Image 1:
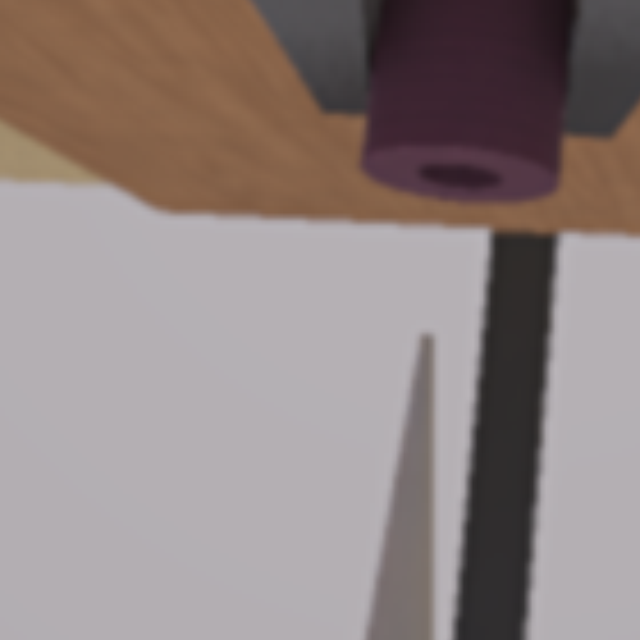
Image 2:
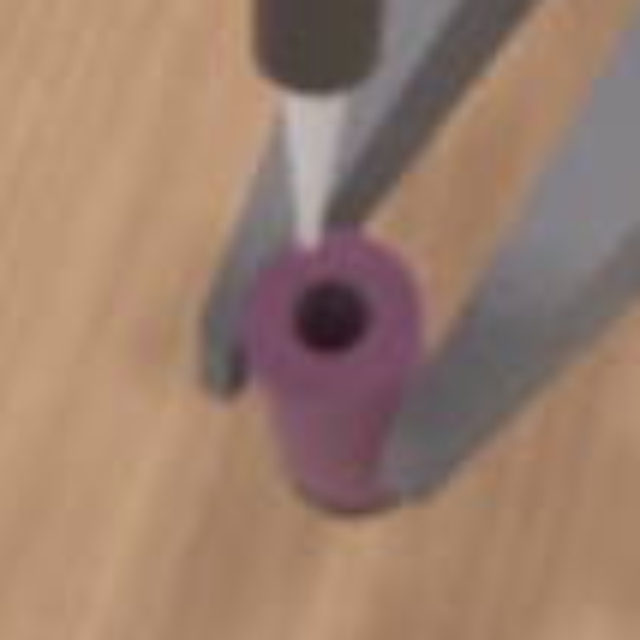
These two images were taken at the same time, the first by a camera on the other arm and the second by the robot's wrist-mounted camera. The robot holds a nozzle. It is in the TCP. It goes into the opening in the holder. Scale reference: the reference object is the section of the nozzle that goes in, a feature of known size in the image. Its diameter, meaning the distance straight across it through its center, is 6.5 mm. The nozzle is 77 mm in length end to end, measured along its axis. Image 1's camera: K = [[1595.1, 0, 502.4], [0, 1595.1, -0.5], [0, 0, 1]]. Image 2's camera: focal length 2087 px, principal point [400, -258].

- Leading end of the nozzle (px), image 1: [427, 336]
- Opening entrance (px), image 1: [459, 176]
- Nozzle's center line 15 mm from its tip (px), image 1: [412, 506]
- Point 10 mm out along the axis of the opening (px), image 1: [448, 282]
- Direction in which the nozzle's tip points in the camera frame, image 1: [0.06, -0.84, 0.54]
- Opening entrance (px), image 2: [330, 316]
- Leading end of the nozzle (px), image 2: [308, 243]
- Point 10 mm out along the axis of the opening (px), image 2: [322, 277]
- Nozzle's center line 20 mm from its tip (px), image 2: [313, 122]
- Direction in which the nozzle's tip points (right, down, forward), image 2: [-0.05, 0.71, 0.70]
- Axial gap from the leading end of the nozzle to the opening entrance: 15 mm
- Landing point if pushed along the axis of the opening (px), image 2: [322, 304]
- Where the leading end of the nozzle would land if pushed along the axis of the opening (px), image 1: [444, 173]

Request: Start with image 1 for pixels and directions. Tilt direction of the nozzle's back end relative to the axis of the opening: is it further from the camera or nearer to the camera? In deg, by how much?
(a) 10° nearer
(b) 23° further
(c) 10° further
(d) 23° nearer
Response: a

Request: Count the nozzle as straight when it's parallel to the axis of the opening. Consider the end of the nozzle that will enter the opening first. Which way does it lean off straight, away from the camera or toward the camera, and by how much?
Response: Away from the camera, 10°

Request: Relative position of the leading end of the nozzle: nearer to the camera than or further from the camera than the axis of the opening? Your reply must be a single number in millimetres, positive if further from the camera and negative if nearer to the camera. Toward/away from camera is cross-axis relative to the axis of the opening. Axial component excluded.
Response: -1

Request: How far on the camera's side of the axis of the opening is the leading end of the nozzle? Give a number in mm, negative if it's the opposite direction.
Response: 1

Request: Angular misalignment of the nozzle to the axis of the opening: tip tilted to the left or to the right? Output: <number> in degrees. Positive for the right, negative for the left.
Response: -1
